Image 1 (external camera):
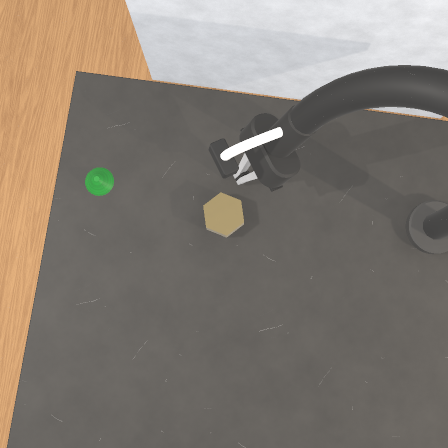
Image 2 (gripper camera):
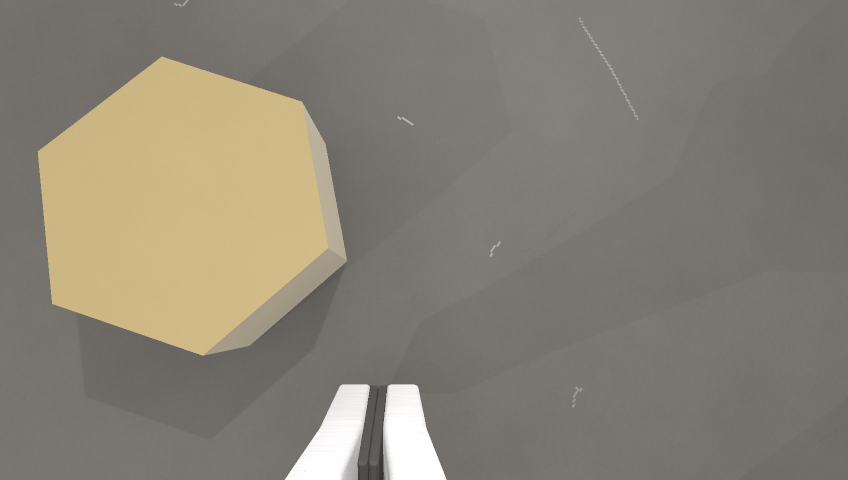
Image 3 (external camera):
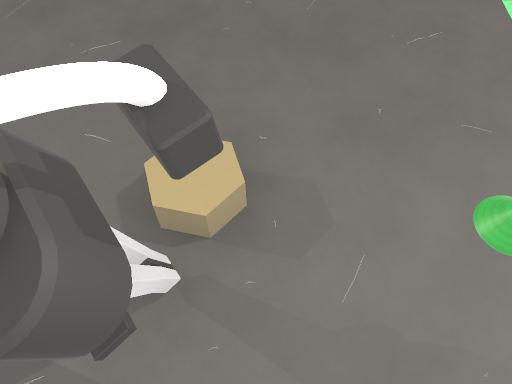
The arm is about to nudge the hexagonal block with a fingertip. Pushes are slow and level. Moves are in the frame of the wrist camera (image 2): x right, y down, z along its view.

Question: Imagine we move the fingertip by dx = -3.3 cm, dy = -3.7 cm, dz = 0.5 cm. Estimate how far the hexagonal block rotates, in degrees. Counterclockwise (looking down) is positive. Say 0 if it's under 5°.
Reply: 0

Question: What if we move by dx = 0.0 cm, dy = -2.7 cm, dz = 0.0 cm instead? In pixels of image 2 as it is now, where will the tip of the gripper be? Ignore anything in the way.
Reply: (379, 303)

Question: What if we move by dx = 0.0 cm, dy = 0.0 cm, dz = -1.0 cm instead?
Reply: (375, 423)

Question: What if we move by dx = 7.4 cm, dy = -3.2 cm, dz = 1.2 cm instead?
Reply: (640, 282)
